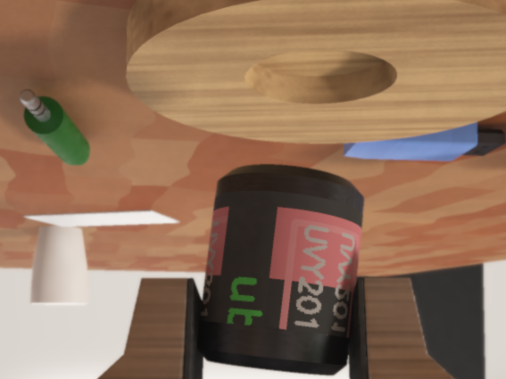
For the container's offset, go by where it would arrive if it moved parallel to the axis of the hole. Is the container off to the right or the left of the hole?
It's off to the left.
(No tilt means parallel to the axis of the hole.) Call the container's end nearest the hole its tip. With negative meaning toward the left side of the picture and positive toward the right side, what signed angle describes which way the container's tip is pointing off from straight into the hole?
+6°
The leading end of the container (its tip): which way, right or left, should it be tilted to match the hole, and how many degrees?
Left, 6°
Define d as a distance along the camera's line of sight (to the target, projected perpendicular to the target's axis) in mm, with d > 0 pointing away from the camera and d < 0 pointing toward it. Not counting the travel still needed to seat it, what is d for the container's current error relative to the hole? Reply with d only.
-5.8
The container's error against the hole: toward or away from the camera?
Toward
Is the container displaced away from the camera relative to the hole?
No
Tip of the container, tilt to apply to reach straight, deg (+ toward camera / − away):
2°
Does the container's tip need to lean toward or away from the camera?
It needs to lean toward the camera.
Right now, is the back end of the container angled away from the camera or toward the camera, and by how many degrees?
Toward the camera, 2 degrees
